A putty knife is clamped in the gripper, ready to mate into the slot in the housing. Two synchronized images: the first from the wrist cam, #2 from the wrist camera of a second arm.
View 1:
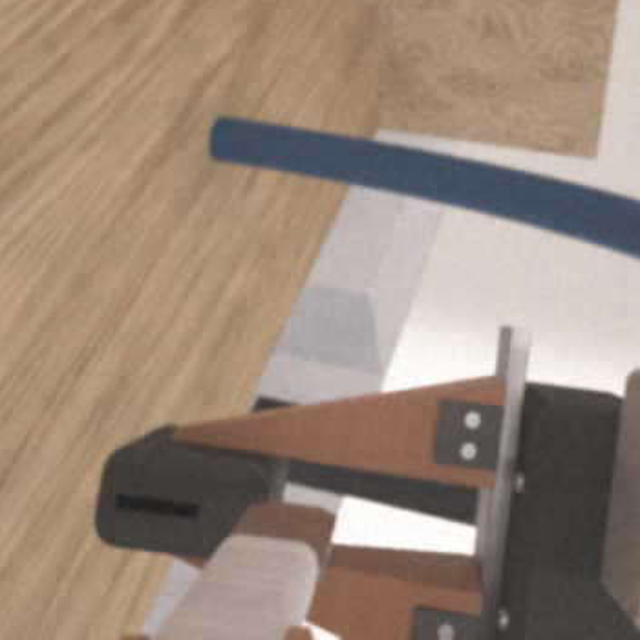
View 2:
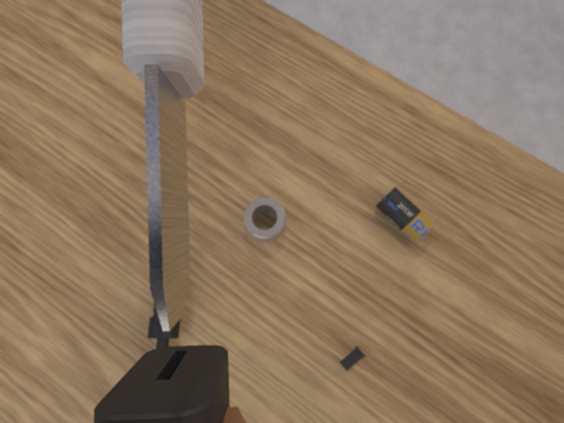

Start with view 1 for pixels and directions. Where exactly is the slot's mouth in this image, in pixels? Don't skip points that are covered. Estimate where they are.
[156, 506]
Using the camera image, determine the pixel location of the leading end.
[298, 506]
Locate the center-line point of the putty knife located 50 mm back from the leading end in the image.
[260, 582]
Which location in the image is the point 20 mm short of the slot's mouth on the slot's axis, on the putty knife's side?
[130, 529]
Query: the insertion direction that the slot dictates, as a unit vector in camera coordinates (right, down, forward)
[-0.04, 0.12, 0.99]
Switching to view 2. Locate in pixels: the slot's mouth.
[173, 363]
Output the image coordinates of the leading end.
[174, 322]
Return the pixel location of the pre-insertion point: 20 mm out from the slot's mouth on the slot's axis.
[171, 291]
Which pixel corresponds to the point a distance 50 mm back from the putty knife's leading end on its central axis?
[166, 46]
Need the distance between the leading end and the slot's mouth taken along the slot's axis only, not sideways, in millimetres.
21.4 mm
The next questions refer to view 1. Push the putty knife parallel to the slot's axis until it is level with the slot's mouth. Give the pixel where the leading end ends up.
[309, 484]
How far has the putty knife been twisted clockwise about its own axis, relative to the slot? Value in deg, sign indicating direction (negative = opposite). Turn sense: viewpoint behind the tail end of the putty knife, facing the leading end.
0
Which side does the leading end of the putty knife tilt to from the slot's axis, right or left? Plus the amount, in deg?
0°
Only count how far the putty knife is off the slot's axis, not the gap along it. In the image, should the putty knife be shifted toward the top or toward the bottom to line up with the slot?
Toward the bottom
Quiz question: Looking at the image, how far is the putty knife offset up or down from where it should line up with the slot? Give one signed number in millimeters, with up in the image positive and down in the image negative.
+5.1 mm
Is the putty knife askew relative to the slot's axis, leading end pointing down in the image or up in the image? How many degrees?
0°
